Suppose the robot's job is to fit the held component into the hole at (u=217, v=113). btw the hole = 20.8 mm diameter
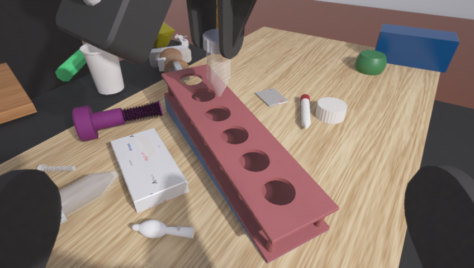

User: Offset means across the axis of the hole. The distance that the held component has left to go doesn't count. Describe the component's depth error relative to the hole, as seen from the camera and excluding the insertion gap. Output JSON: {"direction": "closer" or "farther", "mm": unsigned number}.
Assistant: {"direction": "farther", "mm": 11}
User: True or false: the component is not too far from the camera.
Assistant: False
